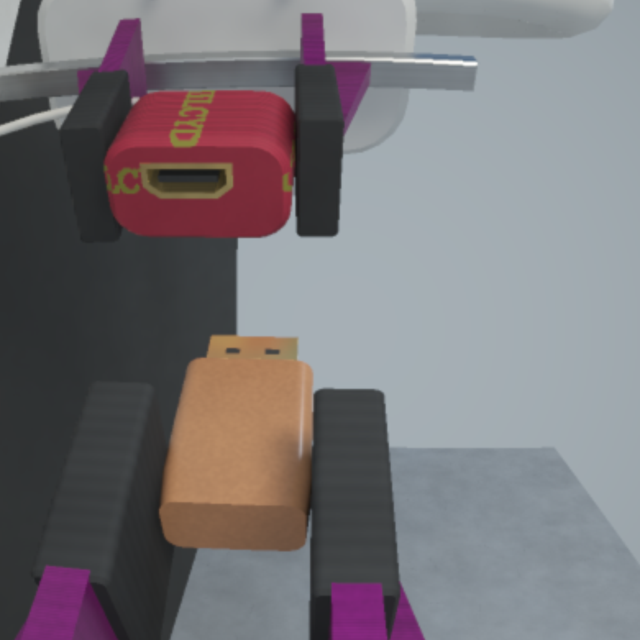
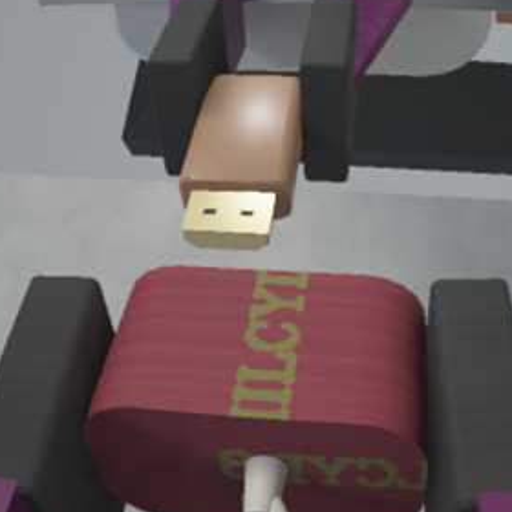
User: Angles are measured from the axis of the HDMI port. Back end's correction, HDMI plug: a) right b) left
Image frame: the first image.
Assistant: a
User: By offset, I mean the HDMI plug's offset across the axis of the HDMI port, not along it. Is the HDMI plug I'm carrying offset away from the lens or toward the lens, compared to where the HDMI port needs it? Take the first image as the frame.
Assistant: It's offset away from the lens.
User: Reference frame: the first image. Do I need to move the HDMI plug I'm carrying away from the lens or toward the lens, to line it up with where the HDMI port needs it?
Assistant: I need to move it toward the lens.
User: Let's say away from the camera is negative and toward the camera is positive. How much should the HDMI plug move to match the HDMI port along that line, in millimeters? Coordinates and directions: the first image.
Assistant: +10 mm
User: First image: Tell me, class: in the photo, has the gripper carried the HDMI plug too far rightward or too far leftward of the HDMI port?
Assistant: It has carried it too far rightward.
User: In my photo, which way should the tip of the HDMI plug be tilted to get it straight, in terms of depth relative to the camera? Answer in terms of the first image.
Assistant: Toward the camera
